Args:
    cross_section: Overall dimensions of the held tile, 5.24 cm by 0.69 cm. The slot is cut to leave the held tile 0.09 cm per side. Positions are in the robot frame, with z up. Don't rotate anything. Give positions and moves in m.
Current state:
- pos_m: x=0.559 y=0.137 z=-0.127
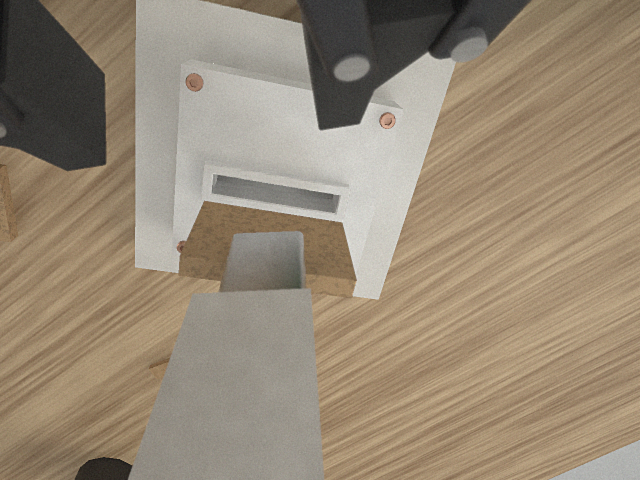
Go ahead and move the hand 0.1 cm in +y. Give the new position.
x=0.559 y=0.138 z=-0.127
